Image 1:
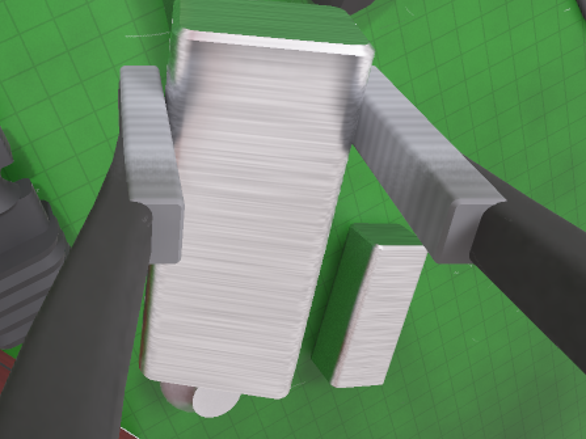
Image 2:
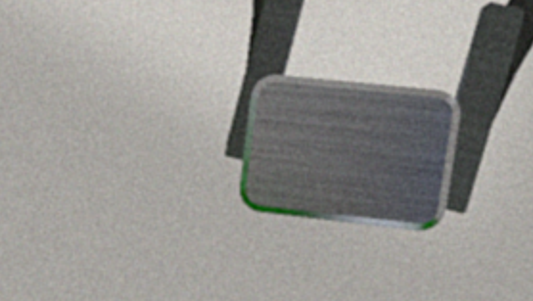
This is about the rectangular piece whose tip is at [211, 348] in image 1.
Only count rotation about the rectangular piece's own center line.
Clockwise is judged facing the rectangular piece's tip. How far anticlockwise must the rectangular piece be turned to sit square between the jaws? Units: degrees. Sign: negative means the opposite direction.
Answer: -7
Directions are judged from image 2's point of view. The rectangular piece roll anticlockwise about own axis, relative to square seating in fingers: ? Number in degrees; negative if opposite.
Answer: 7
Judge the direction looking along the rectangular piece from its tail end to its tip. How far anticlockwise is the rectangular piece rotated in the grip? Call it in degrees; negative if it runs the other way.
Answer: -7
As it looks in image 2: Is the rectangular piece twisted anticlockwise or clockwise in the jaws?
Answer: anticlockwise
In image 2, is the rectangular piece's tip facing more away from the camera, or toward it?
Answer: toward
